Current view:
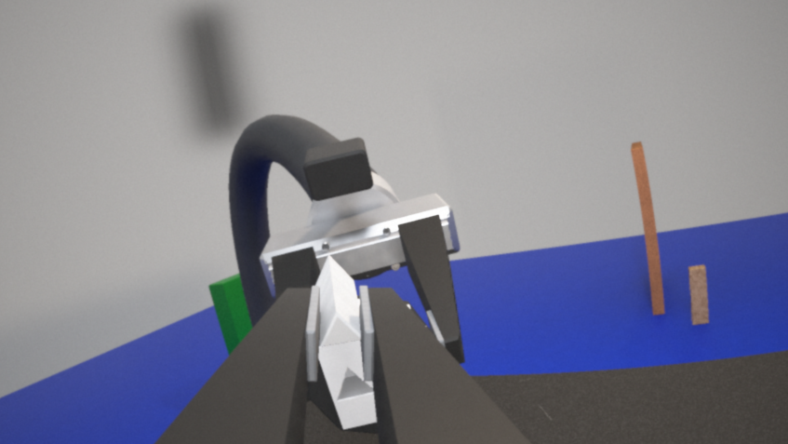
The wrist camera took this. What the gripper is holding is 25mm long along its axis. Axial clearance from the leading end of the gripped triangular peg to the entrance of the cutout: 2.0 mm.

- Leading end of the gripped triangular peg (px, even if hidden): (332, 273)
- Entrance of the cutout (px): (353, 387)
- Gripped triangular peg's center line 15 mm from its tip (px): (336, 306)
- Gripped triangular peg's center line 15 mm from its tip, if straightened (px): (331, 294)
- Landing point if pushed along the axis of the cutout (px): (332, 270)
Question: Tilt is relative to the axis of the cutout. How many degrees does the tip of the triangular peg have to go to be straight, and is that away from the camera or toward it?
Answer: 12°, away from the camera
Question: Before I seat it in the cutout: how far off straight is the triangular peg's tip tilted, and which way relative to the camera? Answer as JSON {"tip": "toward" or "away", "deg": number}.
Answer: {"tip": "toward", "deg": 12}
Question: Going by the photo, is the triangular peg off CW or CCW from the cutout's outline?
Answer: It's off 6° CW.
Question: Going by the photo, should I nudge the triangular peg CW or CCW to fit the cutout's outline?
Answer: Nudge it 6° CCW.
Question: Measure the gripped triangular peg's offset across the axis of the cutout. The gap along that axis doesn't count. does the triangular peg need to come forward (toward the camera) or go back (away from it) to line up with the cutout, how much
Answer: back, 36.3 mm
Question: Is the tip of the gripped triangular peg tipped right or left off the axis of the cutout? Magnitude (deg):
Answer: 5° left
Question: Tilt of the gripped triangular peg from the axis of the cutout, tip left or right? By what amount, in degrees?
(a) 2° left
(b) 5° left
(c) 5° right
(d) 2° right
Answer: b
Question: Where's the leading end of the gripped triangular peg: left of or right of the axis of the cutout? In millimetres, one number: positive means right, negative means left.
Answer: -5.2
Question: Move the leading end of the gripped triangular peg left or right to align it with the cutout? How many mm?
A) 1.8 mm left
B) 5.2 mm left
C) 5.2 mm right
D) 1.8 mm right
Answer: C
